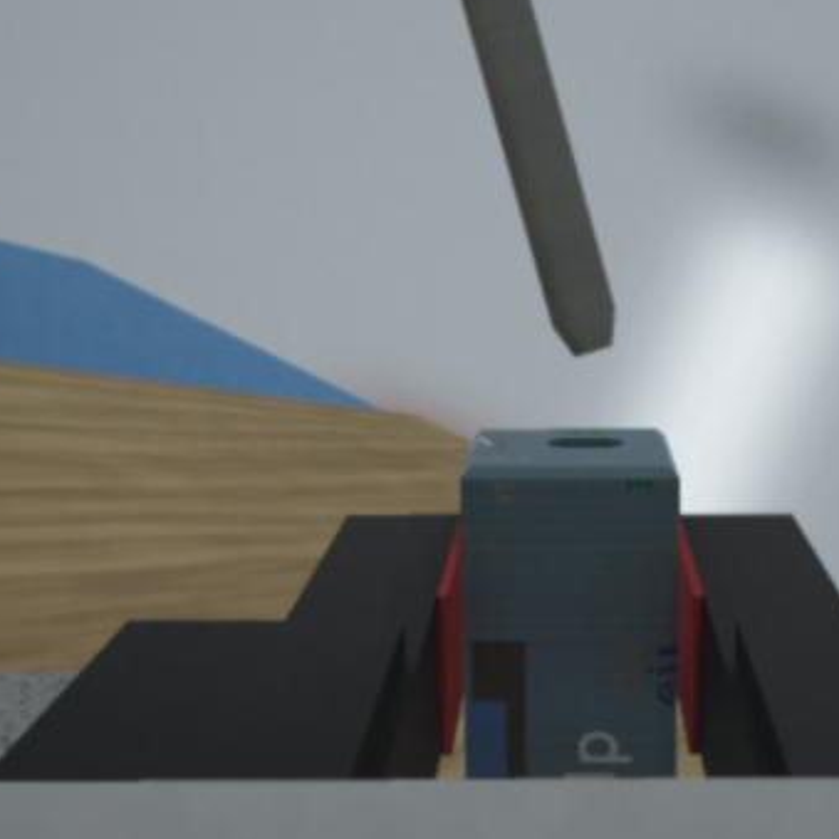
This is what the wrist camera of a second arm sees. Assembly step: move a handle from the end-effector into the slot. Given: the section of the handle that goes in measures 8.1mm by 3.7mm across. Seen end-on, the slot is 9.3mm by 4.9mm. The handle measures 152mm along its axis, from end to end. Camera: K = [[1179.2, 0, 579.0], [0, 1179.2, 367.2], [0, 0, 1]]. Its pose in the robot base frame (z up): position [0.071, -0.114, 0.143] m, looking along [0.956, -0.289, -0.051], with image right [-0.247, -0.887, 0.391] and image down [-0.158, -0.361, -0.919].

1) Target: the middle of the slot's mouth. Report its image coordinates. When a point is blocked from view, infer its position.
(585,442)

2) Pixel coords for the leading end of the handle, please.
(593,351)

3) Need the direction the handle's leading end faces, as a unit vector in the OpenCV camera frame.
[0.27, 0.96, 0.08]

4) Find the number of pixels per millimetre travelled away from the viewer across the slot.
1.9

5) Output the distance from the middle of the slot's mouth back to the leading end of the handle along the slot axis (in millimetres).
11.4

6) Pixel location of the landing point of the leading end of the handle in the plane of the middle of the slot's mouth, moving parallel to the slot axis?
(593,447)

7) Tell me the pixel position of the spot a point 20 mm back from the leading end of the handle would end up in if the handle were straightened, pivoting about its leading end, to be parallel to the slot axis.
(593,175)

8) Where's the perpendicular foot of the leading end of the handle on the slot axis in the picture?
(585,348)

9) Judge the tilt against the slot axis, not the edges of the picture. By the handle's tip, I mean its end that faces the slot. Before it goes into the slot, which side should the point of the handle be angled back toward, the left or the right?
It should be angled back toward the left.

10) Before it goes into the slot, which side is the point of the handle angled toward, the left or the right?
It's angled toward the right.

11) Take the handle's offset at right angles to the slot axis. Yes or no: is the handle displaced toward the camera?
Yes

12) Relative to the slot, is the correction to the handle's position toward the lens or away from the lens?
Away from the lens

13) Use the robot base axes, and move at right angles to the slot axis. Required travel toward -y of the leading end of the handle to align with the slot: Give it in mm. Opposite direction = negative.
-0.3

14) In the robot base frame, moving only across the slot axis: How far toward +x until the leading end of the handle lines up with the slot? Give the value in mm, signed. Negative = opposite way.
2.5

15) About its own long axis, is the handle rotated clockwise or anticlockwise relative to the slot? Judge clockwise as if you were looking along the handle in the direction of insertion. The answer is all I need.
anticlockwise

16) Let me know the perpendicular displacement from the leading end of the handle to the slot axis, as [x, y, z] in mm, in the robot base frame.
[2.5, 0.3, -0.1]

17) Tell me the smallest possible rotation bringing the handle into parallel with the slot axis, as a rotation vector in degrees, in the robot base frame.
[14, -7, 3]

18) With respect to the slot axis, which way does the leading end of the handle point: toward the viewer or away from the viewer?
toward

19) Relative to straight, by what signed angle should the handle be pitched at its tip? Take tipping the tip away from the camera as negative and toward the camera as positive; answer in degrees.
-4°
